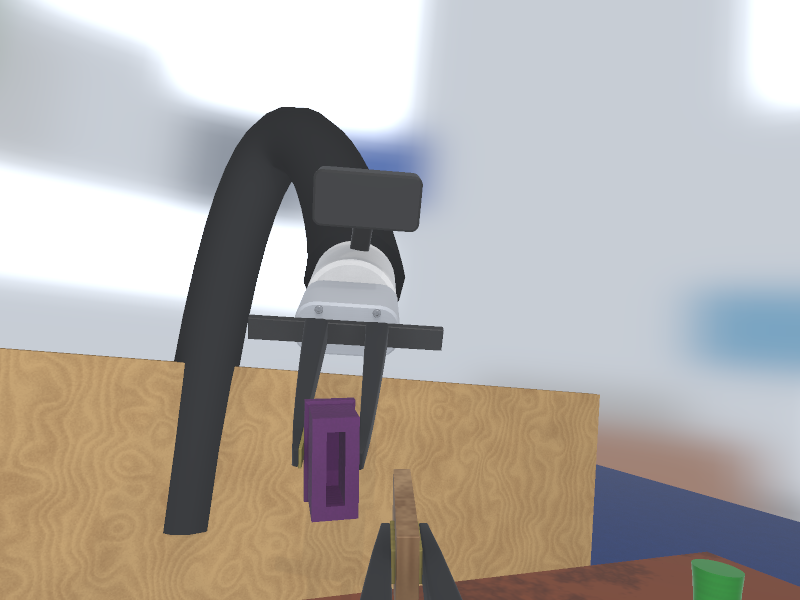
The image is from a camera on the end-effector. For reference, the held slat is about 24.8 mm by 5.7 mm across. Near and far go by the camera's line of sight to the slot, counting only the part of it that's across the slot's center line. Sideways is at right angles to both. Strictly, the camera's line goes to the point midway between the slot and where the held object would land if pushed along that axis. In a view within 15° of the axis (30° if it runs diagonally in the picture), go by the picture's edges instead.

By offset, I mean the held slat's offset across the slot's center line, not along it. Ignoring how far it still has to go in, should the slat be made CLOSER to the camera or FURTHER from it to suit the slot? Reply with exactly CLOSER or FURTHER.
CLOSER
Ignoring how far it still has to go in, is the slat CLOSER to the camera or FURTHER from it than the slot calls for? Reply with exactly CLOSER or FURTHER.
FURTHER
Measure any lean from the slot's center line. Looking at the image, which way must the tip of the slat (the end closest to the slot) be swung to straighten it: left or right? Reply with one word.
left
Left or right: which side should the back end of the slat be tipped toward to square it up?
Right
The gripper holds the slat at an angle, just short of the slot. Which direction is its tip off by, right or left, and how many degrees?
Right, 10 degrees
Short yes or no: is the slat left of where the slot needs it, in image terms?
No
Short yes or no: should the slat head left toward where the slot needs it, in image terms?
Yes
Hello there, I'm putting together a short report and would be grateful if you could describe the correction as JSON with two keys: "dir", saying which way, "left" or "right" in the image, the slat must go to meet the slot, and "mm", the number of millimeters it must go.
{"dir": "left", "mm": 14.8}
